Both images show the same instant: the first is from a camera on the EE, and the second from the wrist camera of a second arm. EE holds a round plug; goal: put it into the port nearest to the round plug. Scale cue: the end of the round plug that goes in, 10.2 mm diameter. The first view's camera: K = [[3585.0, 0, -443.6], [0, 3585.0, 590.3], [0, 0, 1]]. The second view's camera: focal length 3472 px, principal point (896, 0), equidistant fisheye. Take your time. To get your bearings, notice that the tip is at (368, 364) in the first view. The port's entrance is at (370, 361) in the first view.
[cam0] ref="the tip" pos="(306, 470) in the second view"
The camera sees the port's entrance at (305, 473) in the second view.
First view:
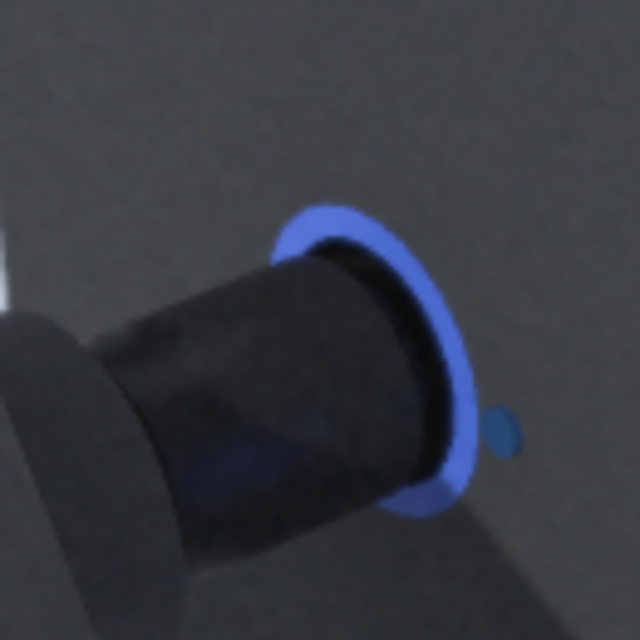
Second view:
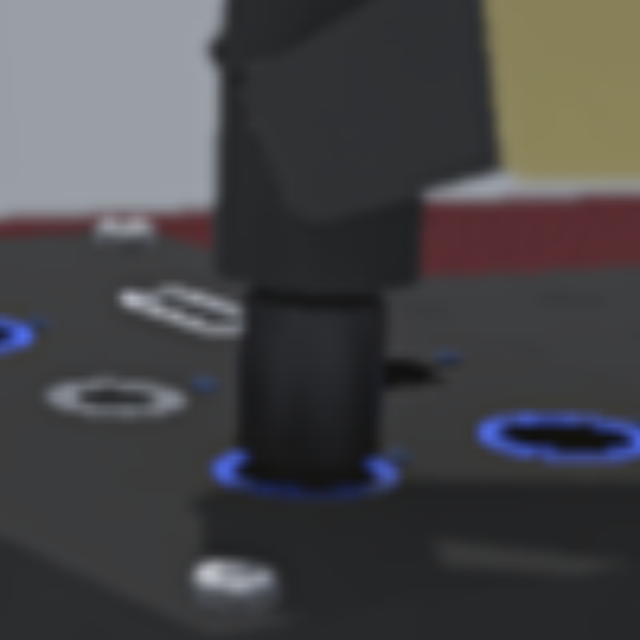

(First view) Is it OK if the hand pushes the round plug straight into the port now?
Yes. It's lined up and straight, so guide it straight in.
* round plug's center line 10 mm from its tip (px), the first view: (157, 453)
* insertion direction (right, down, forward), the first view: [0.88, -0.36, 0.32]
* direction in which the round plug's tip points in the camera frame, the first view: [0.88, -0.36, 0.32]
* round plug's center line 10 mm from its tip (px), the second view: (312, 329)
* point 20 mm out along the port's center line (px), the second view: (318, 188)
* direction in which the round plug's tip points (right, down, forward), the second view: [-0.07, 0.99, 0.10]
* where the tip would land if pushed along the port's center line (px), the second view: (306, 473)
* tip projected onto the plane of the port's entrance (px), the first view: (371, 363)
